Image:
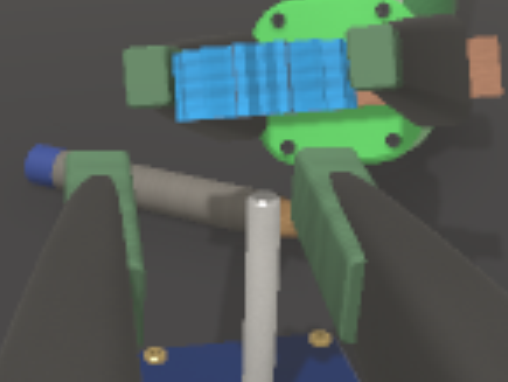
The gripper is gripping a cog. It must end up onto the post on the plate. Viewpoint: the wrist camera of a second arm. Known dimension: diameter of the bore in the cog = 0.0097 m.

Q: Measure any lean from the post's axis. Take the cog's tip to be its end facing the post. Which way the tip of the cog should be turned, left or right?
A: It should be turned to the left.
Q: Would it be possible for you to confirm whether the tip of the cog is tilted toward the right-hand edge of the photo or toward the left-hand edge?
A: It is tilted toward the right-hand edge.
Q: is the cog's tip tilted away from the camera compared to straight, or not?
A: no
